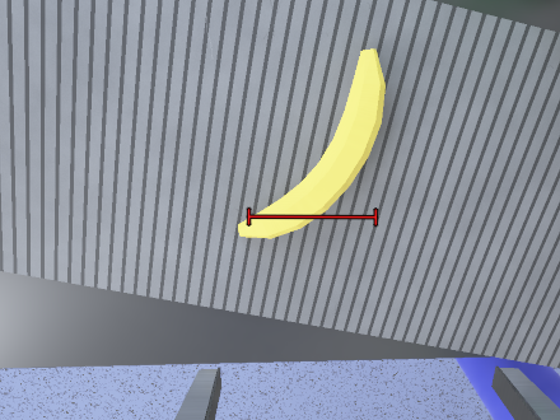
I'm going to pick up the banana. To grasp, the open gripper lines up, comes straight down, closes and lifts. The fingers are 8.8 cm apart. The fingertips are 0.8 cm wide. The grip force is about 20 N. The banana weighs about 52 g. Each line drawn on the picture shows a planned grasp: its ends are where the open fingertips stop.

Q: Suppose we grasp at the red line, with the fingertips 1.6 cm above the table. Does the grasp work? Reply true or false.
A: false
